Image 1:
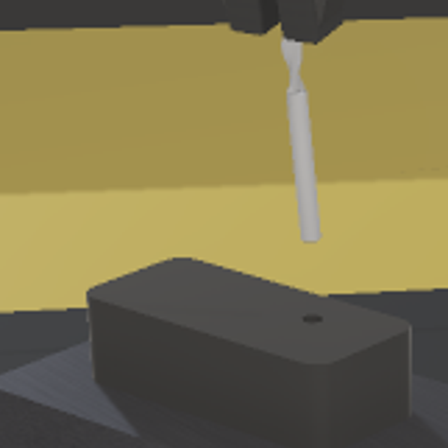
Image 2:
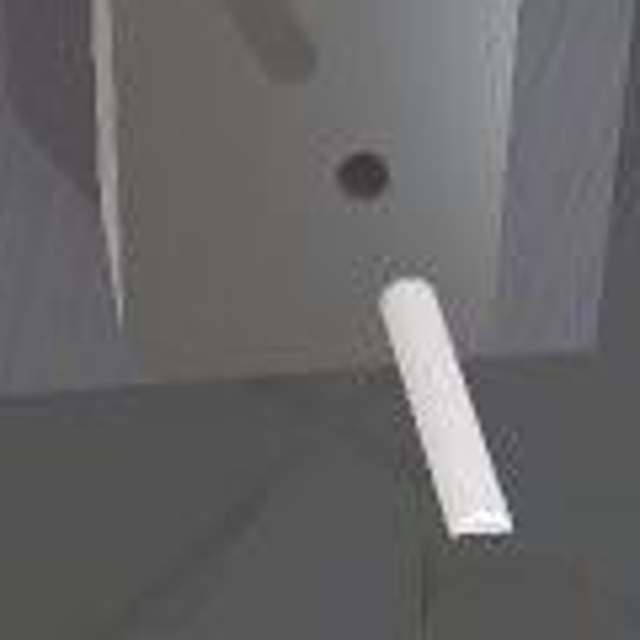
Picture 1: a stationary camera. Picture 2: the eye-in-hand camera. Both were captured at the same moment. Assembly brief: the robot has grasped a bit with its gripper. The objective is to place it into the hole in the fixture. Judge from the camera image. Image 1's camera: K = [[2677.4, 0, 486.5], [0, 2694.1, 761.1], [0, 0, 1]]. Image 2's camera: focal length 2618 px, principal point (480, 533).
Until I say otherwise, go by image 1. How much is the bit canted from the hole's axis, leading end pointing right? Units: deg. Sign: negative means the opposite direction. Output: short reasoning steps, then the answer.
Leading end at (311, 240)
30 mm back along its center line: (291, 46)
If it were straight, that would be at (305, 47)
The difference has a component of 13.6 px left
At about 6.61 px/mm, that's 13.6 / 6.61 = 2.1 mm
Its back end leans asin(2.1 / 30) = 4° that way, so its leading end points right
=> 4
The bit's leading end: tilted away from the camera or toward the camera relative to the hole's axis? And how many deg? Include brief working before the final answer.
If it were straight, the bit would be seen about 71° from end-on
It's seen about 74° from end-on
Its back end leans 74 - 71 = 3° away from the camera, so its leading end points toward the camera
=> toward, 3°
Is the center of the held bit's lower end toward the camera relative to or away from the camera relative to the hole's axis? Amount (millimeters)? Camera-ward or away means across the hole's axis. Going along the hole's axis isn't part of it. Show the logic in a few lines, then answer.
Image 1: leading end at (311, 240), hole at (312, 318)
Image 2: leading end at (407, 299), hole at (363, 177)
Let g be the gap along the axis, d the offset away from image 1's camera, and s the offset to the right in image 1
s ≈ 0.3 mm
In image 1 it looks 12.1 mm out along the axis: 0.94 g + 0.35 d = 12.1
In image 2 it looks 0.5 mm across the axis (right is positive): 0.89 d + 0.45 s = 0.5
Solving: g = 12.7 mm, d = 0.4 mm
=> away, 0.4 mm
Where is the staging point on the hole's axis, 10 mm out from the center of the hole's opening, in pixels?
(310, 258)
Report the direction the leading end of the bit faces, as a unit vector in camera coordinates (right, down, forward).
[0.07, 0.89, 0.46]
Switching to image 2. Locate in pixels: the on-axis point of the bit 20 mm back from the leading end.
(472, 501)
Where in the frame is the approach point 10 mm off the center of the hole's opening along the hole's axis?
(391, 272)
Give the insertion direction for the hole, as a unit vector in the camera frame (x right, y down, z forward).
[-0.20, -0.66, 0.72]
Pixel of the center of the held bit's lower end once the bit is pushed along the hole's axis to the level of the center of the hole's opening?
(370, 176)
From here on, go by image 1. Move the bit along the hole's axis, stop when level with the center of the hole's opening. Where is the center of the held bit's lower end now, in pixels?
(313, 318)
